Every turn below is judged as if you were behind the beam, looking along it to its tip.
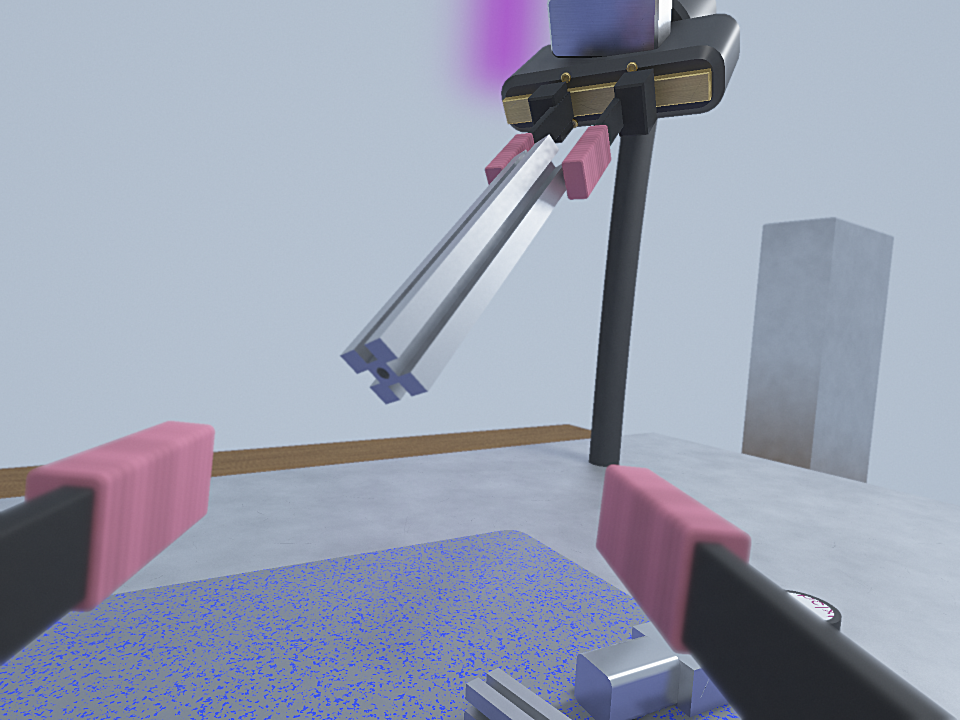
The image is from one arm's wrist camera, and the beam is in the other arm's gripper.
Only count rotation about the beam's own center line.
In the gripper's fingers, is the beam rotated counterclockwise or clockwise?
clockwise
